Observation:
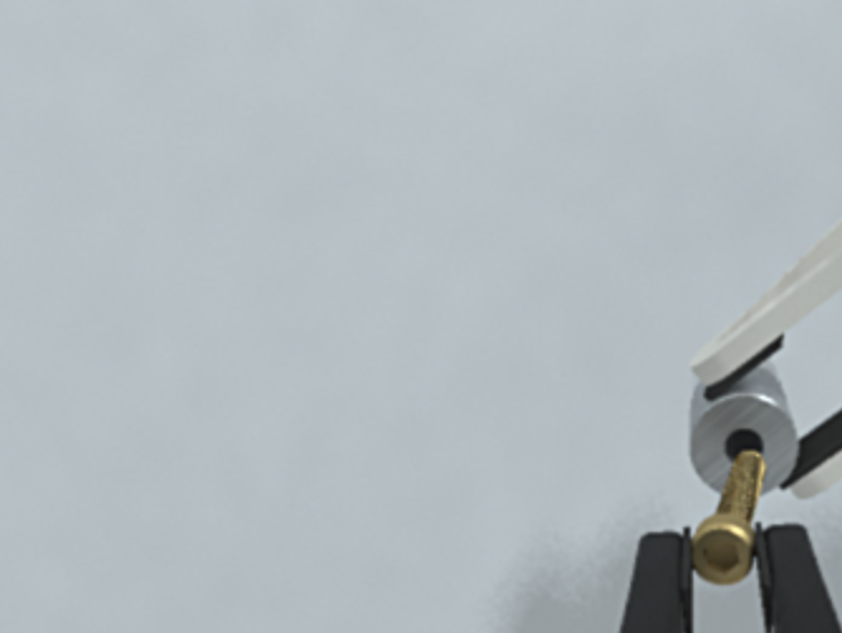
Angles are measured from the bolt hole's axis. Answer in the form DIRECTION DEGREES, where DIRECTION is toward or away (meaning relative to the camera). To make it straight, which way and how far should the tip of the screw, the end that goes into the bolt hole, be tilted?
toward 2
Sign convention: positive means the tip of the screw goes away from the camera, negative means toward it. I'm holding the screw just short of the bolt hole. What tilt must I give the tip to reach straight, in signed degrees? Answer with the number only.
-2
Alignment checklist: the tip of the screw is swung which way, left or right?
right
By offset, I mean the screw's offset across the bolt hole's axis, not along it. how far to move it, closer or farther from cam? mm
closer, 2 mm
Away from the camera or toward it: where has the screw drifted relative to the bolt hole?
Away from it
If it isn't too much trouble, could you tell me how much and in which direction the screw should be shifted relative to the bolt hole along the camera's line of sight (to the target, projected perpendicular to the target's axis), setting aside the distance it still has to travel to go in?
2 mm toward the camera
